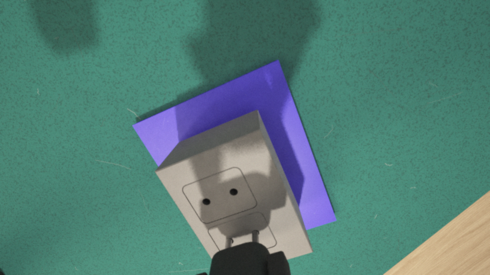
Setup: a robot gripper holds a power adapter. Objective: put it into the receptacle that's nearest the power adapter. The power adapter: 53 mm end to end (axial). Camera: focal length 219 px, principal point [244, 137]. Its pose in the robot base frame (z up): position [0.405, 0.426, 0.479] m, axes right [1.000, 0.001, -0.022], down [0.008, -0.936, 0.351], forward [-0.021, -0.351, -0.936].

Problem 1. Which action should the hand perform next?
Shift the power adapter 1 mm away from the camera. Then guide it straight in.

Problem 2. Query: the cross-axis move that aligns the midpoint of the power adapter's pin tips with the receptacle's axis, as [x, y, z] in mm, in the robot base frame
[0.4, -0.9, 0.0]

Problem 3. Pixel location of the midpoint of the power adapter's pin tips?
[241, 236]

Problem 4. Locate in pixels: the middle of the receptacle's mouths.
[242, 237]

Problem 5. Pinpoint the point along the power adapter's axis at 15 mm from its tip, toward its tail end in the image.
[241, 255]

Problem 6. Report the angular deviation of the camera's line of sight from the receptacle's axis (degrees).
45

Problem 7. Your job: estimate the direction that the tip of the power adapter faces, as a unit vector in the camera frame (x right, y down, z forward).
[0.01, -0.33, 0.94]

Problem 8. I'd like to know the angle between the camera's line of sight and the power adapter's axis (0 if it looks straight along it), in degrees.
44

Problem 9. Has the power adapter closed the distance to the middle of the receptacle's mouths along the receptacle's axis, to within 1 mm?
Yes

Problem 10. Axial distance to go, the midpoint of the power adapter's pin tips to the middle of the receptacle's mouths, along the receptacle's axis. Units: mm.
0 mm

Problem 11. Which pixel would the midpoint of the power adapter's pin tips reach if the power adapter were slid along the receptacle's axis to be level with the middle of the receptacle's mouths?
[241, 236]

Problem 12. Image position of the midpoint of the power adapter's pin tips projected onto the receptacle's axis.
[242, 237]
